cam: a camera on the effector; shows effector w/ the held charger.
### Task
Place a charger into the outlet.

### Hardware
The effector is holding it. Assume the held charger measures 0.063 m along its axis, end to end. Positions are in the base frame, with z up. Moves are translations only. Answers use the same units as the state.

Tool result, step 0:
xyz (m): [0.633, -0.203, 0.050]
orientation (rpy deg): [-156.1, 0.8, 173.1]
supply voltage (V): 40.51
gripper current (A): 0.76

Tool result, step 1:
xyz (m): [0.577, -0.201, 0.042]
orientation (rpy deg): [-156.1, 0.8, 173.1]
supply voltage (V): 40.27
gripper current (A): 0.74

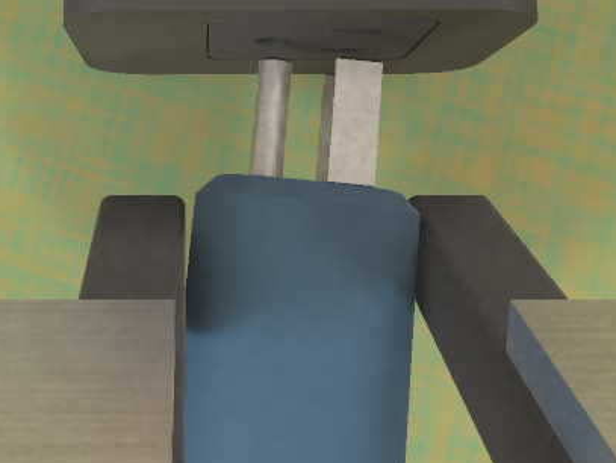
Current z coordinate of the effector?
0.042 m
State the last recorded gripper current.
0.74 A
